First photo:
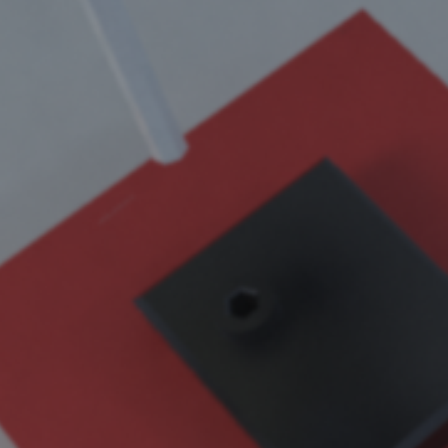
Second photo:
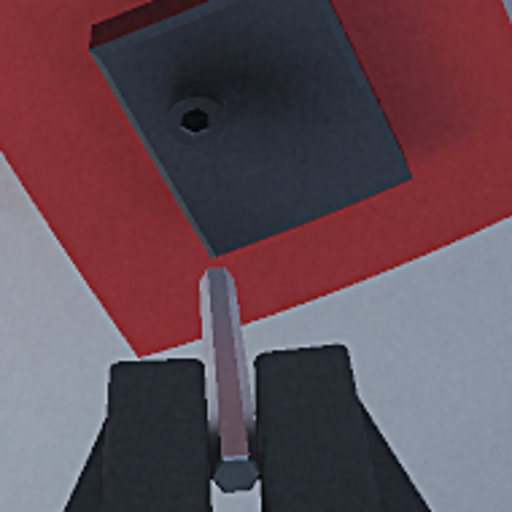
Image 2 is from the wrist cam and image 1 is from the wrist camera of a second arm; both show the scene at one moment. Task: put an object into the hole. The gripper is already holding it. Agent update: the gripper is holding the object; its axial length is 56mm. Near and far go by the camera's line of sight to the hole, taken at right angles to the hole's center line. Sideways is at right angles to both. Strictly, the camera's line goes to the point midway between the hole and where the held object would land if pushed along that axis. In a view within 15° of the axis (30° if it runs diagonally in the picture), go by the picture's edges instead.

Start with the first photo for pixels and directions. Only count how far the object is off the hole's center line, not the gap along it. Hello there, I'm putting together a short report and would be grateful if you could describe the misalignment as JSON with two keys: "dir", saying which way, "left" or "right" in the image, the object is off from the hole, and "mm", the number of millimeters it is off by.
{"dir": "right", "mm": 1.7}
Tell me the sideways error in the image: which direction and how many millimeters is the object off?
Right, 1.7 mm
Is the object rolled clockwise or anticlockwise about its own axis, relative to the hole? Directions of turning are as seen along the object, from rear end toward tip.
Clockwise
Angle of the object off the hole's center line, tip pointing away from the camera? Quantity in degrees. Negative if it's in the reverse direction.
-22
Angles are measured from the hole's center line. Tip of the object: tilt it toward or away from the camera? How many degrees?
Away, 22°
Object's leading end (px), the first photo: [171, 154]
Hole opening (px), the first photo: [242, 303]
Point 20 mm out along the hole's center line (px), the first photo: [206, 242]
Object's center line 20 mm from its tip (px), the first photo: [112, 25]
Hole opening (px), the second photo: [196, 122]
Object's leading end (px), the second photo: [216, 280]
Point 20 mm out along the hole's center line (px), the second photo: [199, 191]
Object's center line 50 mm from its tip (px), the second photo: [233, 447]
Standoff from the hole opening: 42.0 mm
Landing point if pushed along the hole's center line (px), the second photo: [205, 119]
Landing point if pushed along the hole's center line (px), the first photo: [251, 297]
